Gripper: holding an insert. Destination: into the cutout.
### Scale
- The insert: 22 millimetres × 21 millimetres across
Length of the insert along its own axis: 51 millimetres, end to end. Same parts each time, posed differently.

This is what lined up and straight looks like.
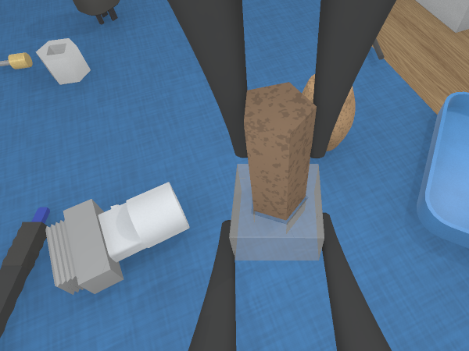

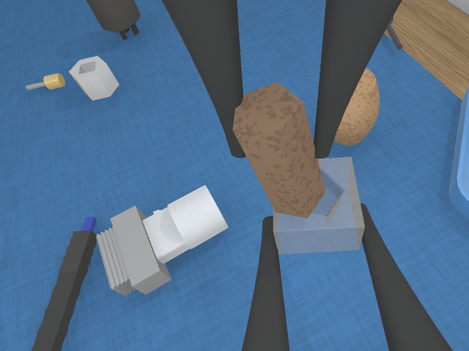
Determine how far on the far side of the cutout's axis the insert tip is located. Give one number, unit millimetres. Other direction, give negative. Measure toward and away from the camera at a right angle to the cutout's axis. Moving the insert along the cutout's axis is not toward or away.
-4.6
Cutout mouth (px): (315, 191)

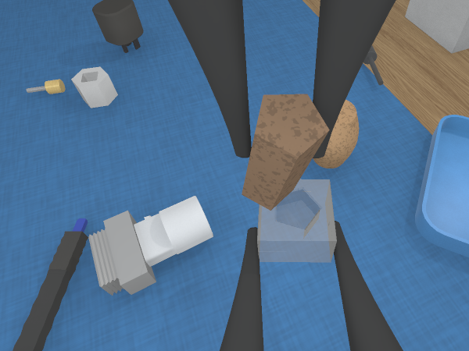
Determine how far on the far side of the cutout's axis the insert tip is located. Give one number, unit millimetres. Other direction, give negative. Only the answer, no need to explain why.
-5.5
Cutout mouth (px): (296, 207)

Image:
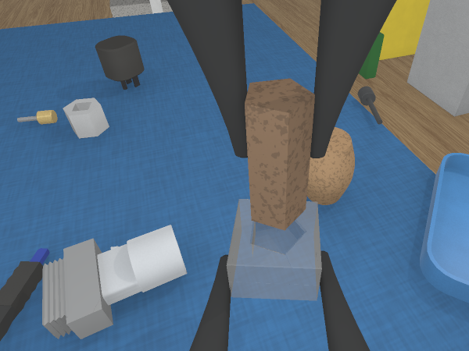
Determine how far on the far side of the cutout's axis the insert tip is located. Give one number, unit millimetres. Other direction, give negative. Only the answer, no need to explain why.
0.0
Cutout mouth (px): (276, 229)

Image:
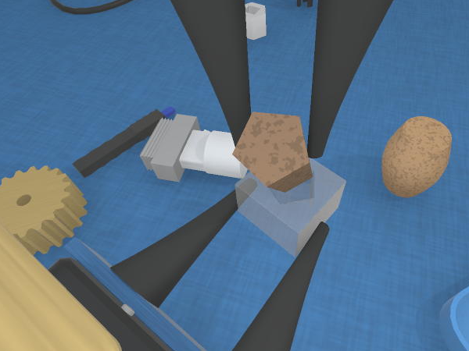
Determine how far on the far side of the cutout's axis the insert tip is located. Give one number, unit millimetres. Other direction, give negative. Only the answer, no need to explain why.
1.2
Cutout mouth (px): (291, 182)

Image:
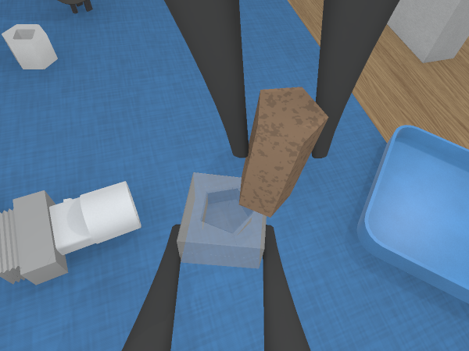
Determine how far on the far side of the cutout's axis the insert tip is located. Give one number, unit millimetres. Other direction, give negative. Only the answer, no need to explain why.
-0.9
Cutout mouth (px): (226, 207)

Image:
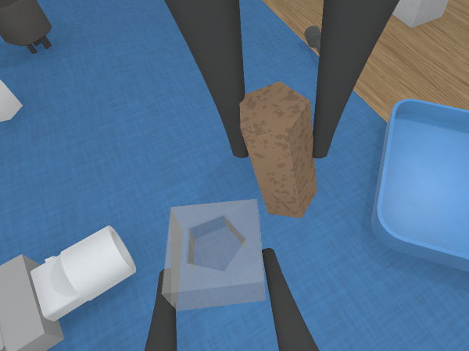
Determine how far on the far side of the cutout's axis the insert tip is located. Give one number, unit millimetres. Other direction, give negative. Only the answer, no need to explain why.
12.3
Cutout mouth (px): (213, 241)

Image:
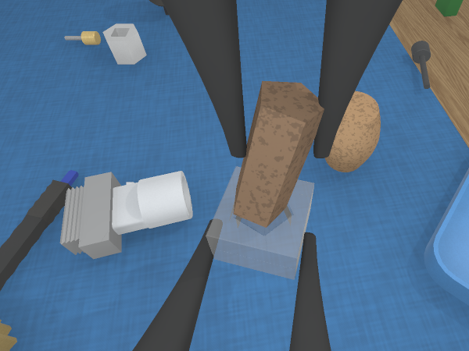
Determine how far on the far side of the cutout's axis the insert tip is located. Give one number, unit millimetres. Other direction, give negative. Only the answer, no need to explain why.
-1.1
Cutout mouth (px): (263, 207)
